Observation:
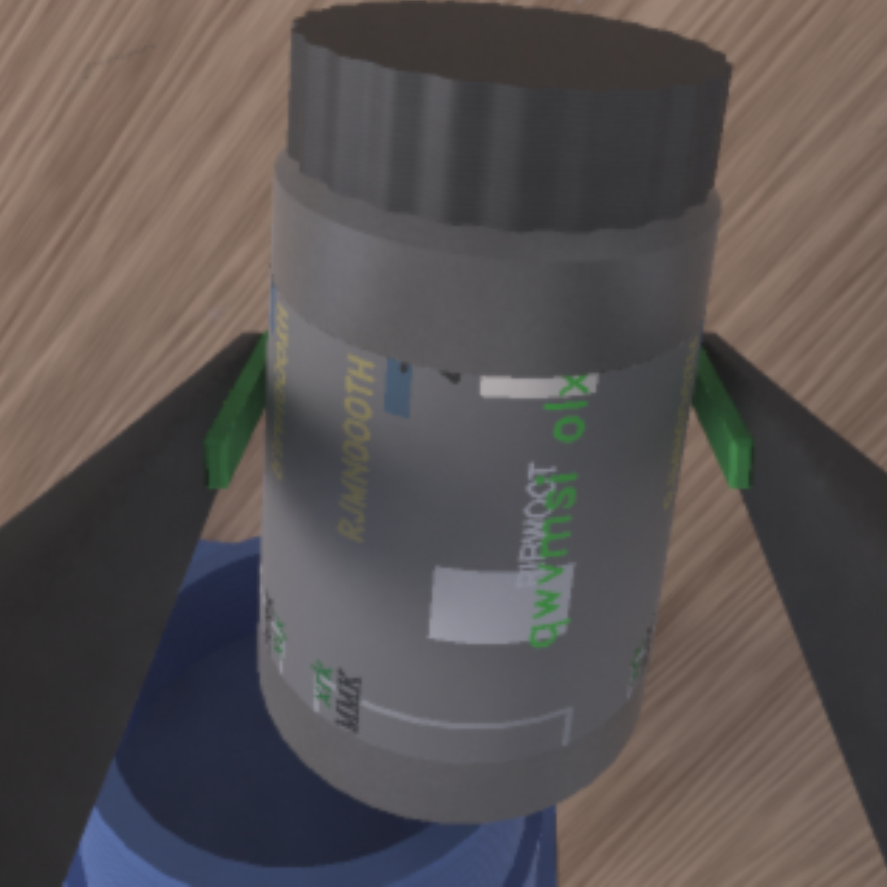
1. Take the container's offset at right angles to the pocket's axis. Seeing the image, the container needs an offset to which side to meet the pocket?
The left
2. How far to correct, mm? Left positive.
16 mm
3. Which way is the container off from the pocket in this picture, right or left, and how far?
Right, 16 mm
